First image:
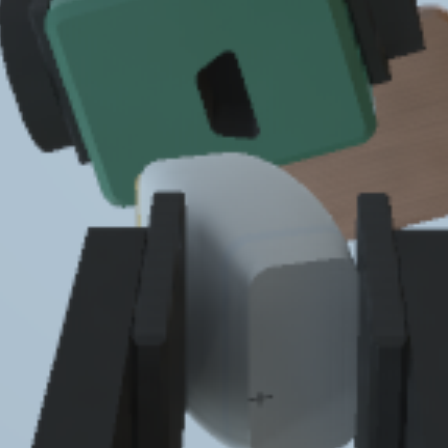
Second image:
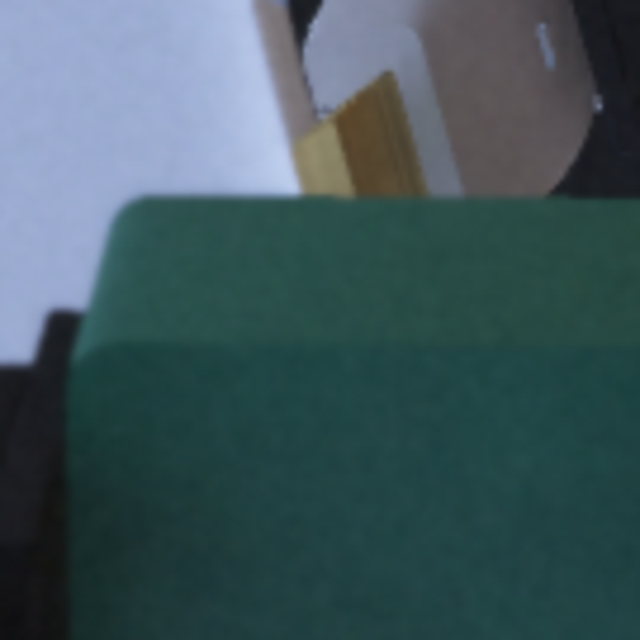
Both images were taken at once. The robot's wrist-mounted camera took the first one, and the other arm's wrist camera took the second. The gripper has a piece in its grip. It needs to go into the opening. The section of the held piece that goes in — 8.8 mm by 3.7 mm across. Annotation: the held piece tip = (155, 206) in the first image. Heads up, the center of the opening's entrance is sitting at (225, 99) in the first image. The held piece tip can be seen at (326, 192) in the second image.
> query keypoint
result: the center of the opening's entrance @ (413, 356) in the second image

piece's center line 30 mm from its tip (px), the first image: (271, 326)
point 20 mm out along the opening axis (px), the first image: (219, 173)
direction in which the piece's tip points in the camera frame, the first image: [-0.37, -0.19, 0.91]
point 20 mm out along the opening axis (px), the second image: (413, 214)
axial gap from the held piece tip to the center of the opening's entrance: 28 mm
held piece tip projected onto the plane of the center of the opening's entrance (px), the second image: (311, 383)
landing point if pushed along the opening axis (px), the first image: (171, 98)
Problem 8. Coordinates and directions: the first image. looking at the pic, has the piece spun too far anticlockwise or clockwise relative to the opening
clockwise
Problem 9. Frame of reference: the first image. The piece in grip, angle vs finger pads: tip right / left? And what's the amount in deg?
left, 20 degrees
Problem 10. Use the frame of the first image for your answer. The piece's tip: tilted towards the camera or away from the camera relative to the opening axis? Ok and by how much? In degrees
away, 7 degrees
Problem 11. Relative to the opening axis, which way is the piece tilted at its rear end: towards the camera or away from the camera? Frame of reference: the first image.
towards
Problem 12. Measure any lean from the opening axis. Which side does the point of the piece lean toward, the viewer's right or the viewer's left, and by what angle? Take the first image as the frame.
The viewer's left, 19°
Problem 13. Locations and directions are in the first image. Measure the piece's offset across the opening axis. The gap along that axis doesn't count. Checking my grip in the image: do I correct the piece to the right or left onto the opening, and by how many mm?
Right, 5 mm
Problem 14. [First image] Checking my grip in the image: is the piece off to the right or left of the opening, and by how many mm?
Left, 5 mm
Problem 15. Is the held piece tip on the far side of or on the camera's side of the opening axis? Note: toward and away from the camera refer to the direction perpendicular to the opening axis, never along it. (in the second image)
far side
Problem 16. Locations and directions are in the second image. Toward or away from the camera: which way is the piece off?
Away from the camera
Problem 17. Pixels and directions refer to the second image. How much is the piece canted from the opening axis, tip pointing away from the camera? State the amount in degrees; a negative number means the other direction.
+2
